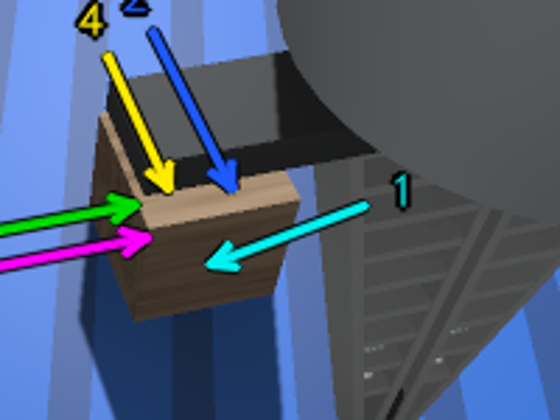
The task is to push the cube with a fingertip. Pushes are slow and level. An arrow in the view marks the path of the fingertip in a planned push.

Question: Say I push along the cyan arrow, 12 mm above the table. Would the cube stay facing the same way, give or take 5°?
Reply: No

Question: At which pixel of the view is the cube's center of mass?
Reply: [187, 204]

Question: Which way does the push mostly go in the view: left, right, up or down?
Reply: left
